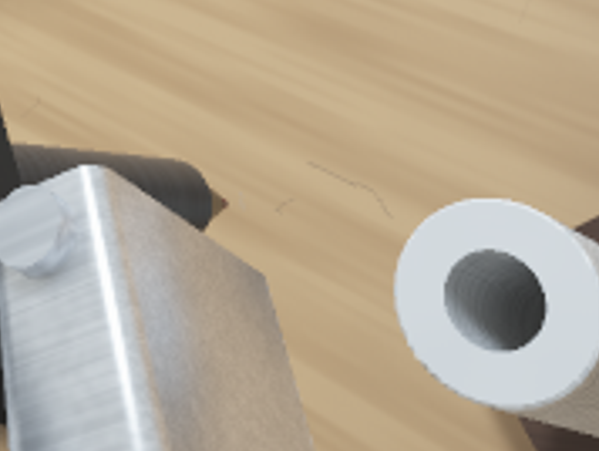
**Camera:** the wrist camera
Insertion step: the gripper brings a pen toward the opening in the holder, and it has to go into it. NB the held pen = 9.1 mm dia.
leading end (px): (224, 204)
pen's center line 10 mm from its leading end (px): (187, 202)
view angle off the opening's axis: 19.2°
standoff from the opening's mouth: 9 mm
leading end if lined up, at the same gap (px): (461, 286)
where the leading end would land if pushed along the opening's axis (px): (260, 218)
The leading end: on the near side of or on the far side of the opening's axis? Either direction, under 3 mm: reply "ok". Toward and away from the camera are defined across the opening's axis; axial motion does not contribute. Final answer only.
far side
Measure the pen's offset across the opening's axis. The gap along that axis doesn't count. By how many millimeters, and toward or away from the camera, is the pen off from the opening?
27 mm away from the camera.
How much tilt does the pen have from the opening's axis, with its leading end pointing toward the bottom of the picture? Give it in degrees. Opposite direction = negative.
-7.5
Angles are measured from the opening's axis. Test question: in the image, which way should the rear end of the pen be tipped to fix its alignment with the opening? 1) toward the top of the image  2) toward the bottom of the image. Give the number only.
1
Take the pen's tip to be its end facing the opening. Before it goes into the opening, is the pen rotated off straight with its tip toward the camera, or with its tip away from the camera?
It's rotated with its tip away from the camera.
